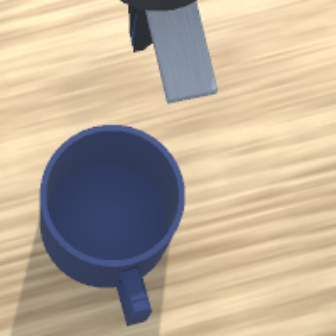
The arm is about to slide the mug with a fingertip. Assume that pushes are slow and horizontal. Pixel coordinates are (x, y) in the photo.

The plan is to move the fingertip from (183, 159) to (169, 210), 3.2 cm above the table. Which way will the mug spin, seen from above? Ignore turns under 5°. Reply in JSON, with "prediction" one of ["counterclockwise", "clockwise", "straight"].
{"prediction": "clockwise"}
